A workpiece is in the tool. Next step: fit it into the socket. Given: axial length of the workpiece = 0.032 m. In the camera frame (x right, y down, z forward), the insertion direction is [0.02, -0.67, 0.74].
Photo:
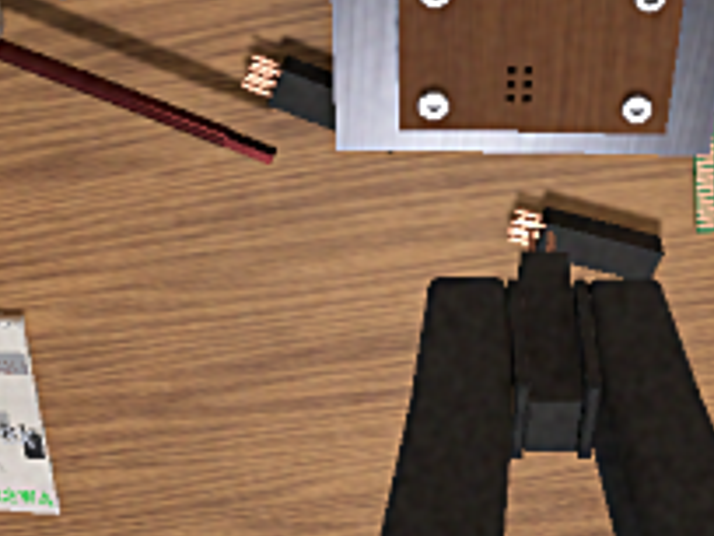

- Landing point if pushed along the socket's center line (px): (520, 87)

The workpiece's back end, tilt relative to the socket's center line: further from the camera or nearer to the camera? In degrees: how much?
0°
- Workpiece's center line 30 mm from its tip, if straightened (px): (557, 412)
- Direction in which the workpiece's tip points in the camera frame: [0.04, -0.68, 0.73]
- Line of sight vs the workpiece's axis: 39°

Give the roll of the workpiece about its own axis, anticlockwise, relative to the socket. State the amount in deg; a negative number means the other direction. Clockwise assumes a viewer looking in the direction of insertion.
0
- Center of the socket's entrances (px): (519, 84)
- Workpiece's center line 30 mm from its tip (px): (551, 413)
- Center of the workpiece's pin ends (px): (539, 248)
